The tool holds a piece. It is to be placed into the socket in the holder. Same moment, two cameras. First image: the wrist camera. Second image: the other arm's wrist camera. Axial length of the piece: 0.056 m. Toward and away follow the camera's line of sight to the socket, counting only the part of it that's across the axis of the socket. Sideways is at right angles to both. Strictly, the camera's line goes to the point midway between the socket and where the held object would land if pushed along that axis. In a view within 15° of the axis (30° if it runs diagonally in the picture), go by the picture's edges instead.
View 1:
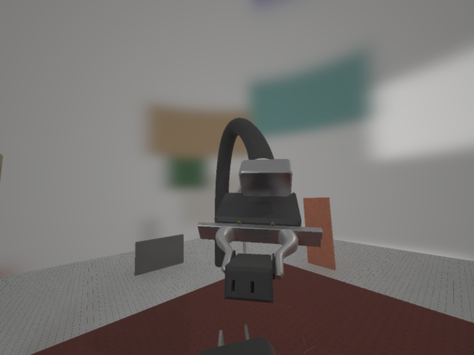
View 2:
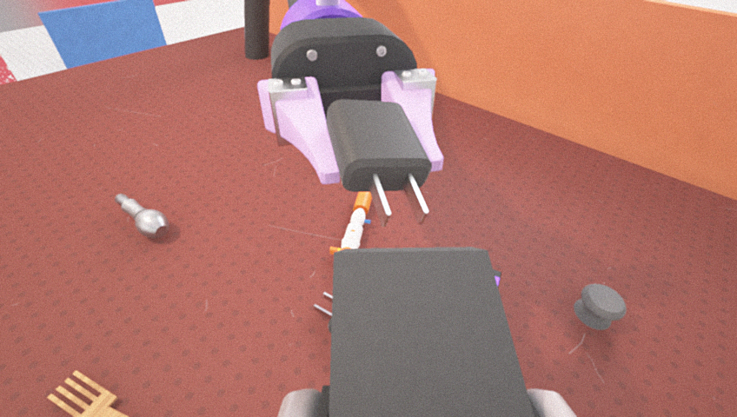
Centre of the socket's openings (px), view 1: (242, 286)
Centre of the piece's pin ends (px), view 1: (234, 334)
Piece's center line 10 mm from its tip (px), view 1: (234, 348)
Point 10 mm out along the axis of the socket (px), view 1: (240, 292)
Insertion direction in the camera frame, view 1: [0.17, 0.26, 0.95]
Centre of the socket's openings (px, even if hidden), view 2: (418, 268)
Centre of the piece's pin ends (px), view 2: (405, 220)
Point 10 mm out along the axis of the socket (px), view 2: (413, 233)
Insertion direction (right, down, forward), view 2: [0.03, 0.79, -0.61]
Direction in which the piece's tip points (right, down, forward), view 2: [0.24, 0.75, -0.62]
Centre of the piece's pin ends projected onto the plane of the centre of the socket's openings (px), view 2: (414, 293)
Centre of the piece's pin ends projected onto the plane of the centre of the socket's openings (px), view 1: (241, 311)

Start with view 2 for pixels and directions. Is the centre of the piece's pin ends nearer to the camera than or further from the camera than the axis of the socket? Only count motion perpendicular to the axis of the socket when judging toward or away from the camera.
Further

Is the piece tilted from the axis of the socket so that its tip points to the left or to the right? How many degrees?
12° right

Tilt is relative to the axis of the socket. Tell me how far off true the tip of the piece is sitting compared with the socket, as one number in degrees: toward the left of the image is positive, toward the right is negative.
-12°

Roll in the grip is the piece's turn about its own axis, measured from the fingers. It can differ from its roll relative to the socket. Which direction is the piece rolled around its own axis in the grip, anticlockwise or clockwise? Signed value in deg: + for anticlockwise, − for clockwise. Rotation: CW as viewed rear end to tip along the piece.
10

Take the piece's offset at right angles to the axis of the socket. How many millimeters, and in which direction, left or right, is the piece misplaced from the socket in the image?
1.8 mm, left

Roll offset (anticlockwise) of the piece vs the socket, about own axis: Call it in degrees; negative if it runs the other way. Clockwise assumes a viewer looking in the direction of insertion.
11

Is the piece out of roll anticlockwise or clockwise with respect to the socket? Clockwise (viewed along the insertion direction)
Anticlockwise

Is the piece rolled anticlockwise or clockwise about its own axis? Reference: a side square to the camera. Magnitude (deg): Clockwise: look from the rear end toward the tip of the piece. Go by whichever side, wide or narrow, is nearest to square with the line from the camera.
29° anticlockwise

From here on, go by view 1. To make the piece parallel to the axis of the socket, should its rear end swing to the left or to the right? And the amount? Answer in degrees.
12° left

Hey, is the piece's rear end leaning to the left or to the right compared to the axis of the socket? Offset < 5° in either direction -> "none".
Right
